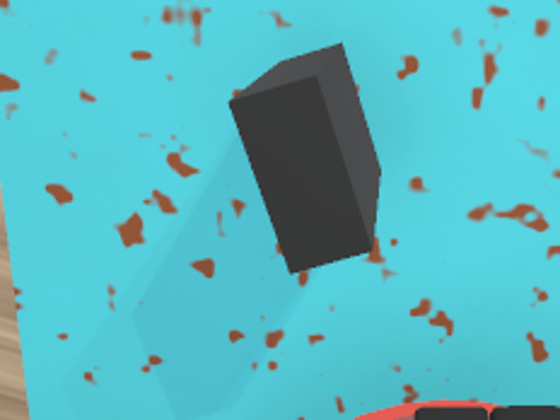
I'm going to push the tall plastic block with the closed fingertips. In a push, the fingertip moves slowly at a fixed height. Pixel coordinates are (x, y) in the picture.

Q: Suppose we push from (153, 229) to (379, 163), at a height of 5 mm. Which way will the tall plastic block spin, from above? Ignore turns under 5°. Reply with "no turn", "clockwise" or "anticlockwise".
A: anticlockwise
